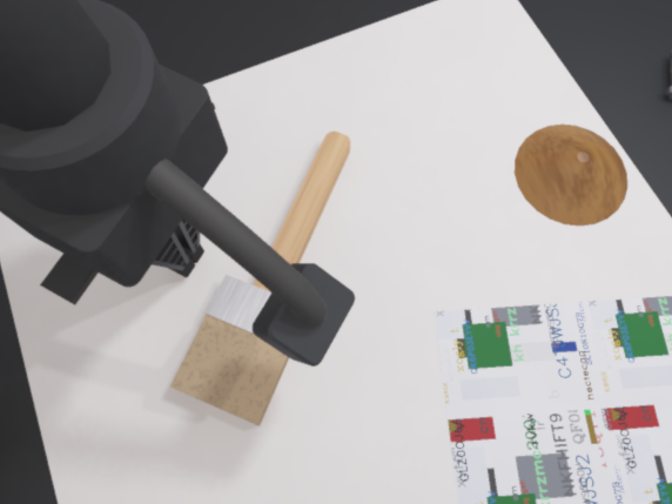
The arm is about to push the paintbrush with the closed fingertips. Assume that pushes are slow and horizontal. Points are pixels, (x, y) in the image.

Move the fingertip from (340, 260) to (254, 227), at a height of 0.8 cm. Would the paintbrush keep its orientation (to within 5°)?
No
